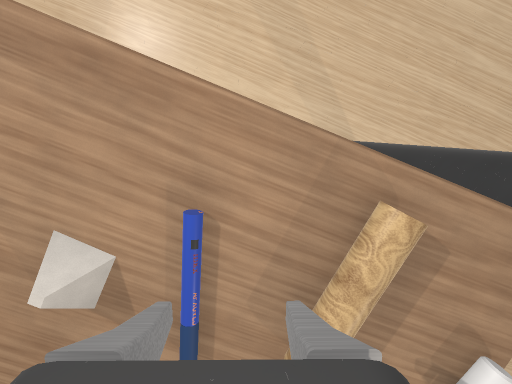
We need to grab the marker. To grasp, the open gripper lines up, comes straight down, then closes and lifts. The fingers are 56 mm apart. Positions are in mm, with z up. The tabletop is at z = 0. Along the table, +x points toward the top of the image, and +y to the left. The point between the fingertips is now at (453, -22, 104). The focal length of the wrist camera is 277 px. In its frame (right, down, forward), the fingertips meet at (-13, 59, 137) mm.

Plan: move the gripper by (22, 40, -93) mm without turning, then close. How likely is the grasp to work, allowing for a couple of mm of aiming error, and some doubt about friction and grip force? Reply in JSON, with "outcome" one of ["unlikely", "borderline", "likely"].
{"outcome": "borderline"}

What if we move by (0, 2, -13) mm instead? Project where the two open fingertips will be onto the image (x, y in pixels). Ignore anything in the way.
(175, 296) and (278, 296)

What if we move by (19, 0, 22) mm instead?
(154, 304) and (293, 303)

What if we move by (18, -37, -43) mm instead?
(248, 243) and (336, 243)

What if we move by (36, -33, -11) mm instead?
(239, 234) and (350, 234)

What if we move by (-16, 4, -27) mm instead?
(180, 307) and (273, 306)

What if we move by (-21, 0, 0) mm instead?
(174, 348) and (284, 347)

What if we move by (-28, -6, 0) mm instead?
(188, 359) and (297, 358)

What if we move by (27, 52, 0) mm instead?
(57, 260) and (177, 260)
